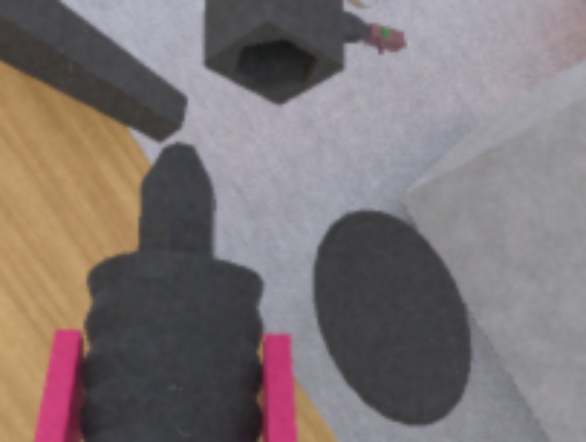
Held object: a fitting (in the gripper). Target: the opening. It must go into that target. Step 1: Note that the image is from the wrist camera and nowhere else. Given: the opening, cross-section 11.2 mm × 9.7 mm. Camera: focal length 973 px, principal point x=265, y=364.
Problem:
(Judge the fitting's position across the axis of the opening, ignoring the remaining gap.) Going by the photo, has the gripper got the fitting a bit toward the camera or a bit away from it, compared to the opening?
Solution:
A bit away from the camera, 6.6 mm.

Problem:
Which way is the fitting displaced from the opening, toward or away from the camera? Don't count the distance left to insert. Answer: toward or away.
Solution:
away

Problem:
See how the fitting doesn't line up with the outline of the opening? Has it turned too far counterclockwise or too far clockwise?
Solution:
counterclockwise

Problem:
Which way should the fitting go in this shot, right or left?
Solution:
It should go right.
